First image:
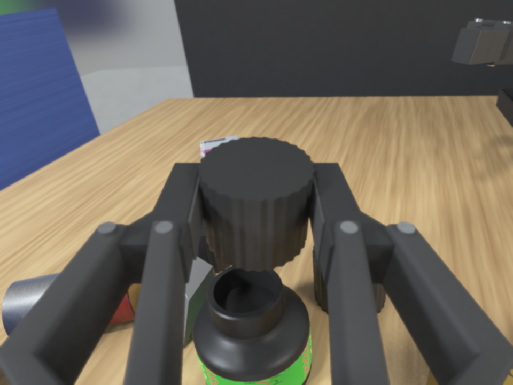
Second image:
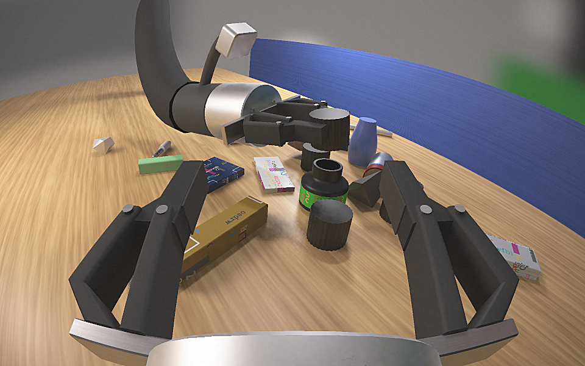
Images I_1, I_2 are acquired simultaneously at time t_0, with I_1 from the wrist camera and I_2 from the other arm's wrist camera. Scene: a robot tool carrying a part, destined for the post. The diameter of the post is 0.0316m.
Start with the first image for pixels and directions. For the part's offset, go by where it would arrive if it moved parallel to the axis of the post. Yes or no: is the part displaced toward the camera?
No
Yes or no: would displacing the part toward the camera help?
Yes
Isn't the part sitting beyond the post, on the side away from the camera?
Yes
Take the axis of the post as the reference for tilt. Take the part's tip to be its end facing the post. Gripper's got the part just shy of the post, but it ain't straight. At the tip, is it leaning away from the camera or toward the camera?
Away
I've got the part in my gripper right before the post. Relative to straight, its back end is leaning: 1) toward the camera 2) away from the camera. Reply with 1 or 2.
1
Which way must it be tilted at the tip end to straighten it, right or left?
right
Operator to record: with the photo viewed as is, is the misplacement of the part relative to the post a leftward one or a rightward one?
Rightward
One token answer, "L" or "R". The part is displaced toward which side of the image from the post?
R
